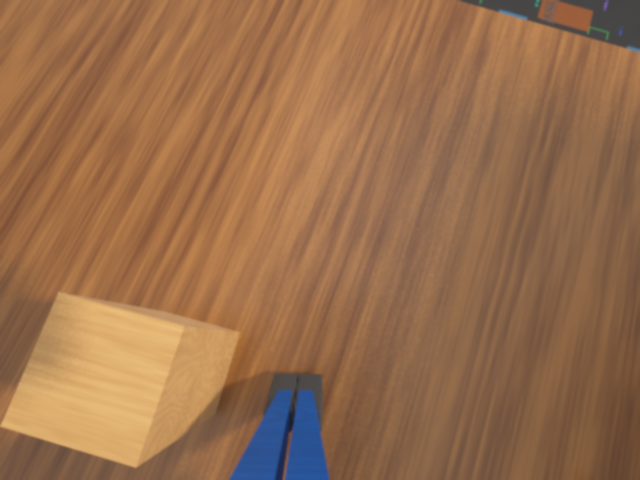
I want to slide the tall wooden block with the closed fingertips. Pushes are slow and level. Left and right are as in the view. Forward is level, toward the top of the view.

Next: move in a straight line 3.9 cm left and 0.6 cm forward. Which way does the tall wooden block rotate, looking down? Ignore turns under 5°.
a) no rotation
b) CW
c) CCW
a

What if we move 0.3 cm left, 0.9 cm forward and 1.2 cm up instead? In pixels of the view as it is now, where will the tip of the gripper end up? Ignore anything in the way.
[288, 363]

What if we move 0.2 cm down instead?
[298, 382]
